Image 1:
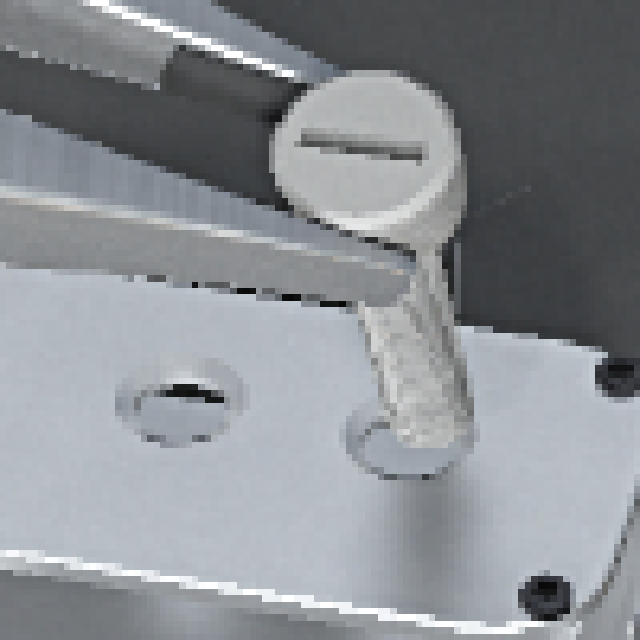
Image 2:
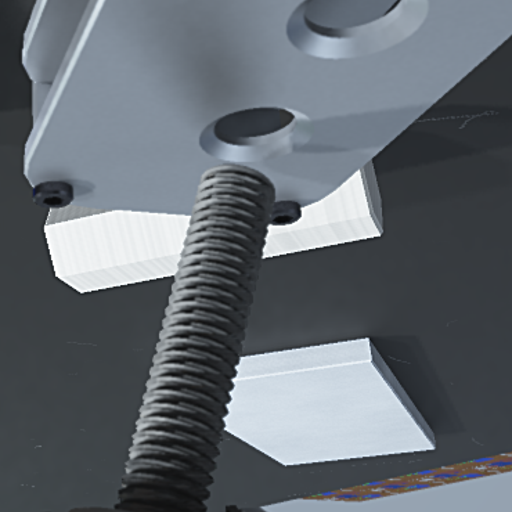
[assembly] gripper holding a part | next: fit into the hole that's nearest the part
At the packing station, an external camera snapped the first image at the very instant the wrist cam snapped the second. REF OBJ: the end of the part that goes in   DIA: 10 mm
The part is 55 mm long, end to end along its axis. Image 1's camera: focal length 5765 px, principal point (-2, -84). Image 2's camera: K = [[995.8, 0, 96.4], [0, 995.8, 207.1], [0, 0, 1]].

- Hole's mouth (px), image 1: (409, 434)
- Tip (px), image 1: (430, 410)
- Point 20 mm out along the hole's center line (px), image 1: (402, 297)
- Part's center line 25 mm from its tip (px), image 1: (400, 294)
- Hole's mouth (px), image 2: (256, 135)
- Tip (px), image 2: (238, 184)
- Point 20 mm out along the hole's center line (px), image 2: (273, 282)
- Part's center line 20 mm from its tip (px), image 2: (205, 323)
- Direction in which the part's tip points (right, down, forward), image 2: [0.27, -0.84, 0.48]
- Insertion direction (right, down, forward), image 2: [-0.04, -0.91, 0.41]
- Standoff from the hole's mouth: 0.57 cm
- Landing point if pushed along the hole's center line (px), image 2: (234, 145)
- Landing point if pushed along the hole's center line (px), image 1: (431, 449)

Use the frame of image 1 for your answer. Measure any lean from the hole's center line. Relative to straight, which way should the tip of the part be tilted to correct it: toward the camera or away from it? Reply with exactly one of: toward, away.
toward

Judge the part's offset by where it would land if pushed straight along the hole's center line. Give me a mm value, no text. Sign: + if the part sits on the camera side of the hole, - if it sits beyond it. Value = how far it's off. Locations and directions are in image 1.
2.5

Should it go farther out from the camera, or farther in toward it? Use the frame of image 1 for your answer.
Farther out from the camera, 2.5 mm.

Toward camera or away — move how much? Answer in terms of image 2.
1.9 mm toward the camera.

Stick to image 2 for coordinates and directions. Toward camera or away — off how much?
1.9 mm away from the camera.

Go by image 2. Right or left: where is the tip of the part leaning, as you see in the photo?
right

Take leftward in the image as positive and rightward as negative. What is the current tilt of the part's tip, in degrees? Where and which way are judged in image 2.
-16°
